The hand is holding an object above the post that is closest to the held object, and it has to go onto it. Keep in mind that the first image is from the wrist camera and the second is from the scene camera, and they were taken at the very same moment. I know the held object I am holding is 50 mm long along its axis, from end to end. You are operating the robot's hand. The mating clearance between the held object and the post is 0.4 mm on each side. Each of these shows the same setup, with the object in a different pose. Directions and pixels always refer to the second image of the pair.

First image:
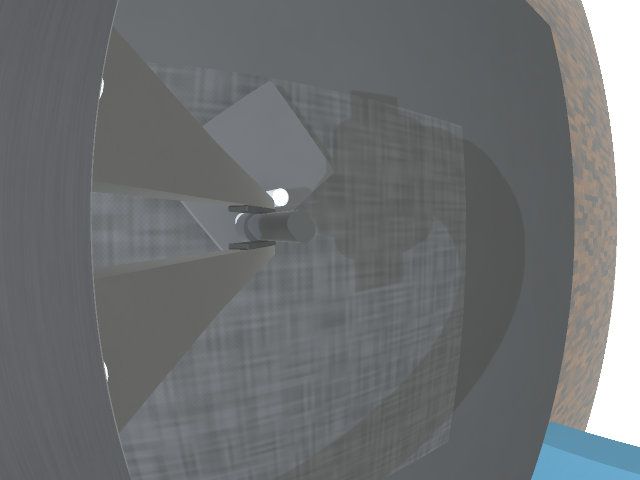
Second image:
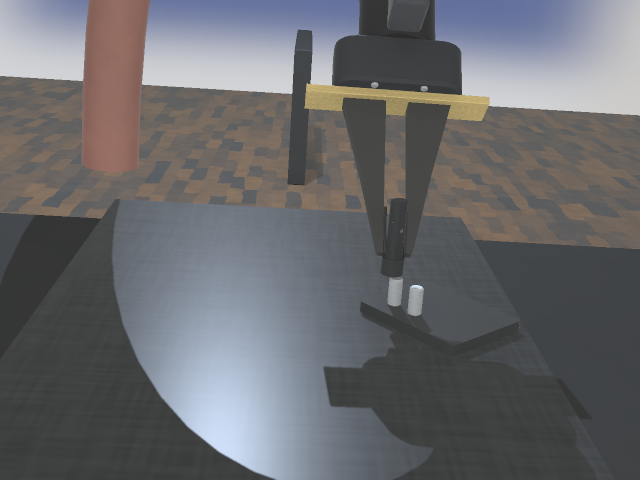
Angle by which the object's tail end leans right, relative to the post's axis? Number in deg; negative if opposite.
+0.7

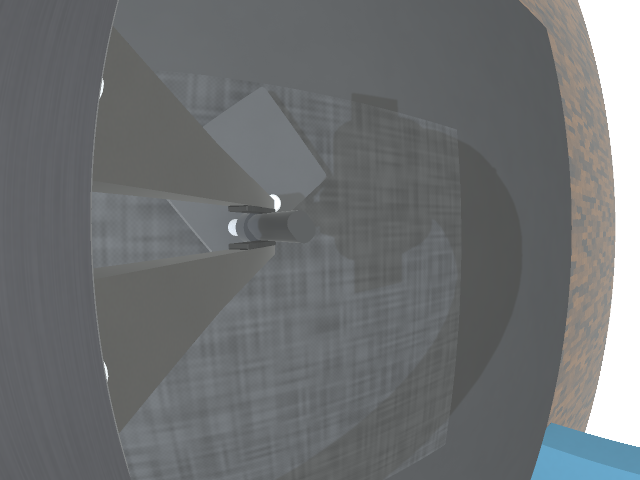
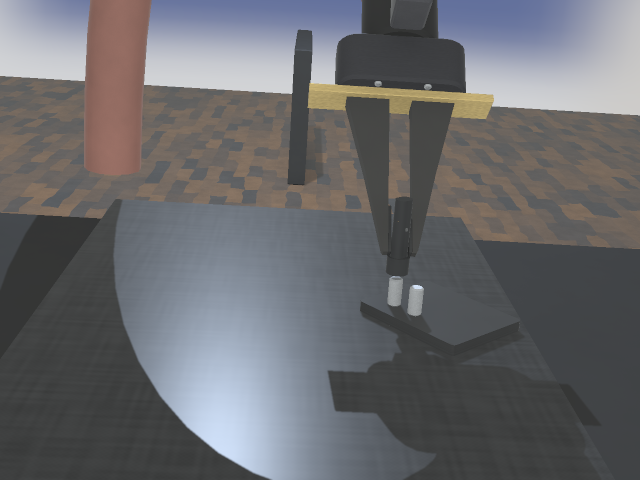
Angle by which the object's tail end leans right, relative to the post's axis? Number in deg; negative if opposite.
+0.2

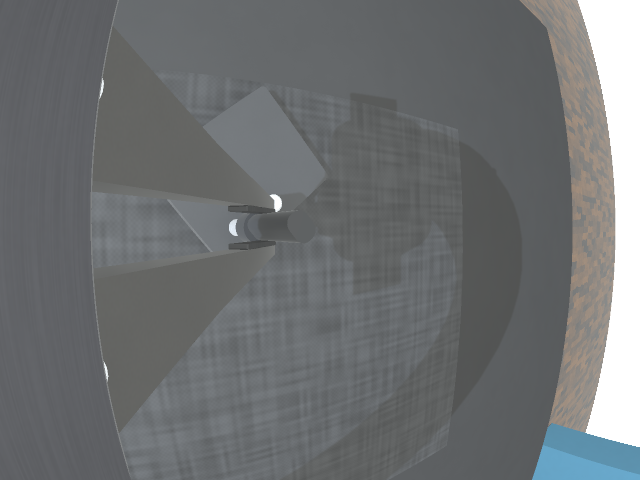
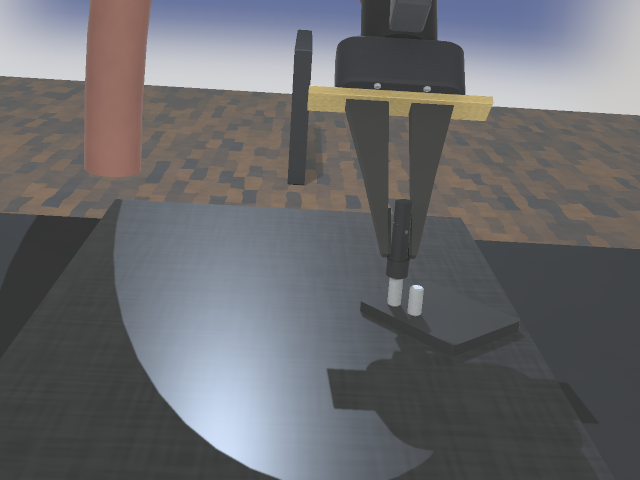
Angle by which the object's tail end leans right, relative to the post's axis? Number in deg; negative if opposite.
0.0
